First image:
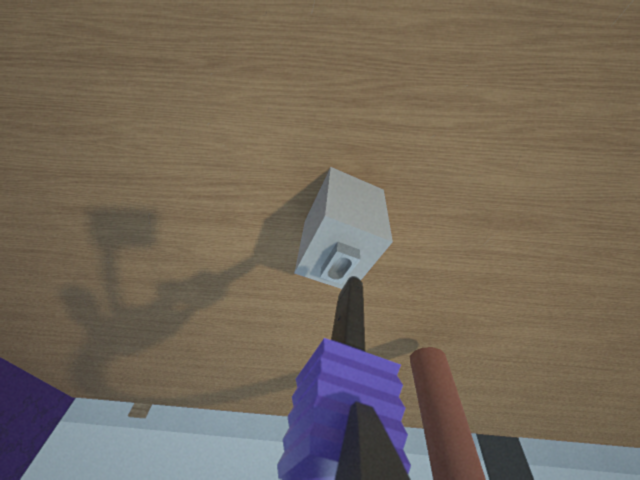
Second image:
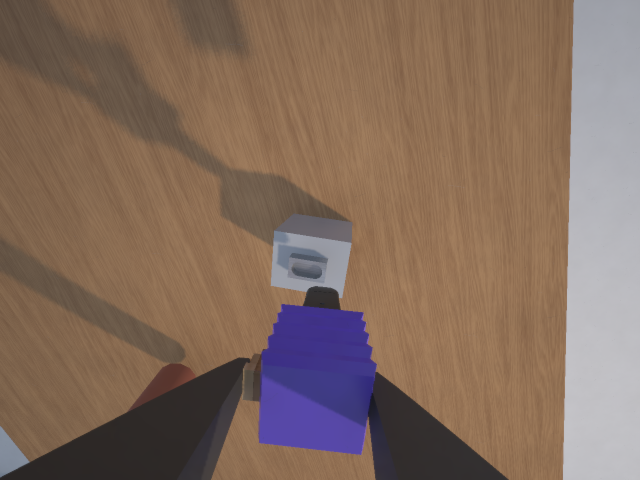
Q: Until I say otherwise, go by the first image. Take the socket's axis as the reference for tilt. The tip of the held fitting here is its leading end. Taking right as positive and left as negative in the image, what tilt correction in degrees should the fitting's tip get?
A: -3°
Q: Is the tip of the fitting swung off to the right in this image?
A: Yes.
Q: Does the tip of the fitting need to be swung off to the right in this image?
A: No.
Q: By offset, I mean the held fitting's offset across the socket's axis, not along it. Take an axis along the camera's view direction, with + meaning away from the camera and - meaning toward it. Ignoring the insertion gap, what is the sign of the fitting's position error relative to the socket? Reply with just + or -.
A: -
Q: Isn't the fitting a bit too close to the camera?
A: Yes
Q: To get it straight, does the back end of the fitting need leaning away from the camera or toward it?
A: Away from the camera
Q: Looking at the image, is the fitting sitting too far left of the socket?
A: No
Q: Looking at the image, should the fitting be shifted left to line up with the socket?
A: Yes
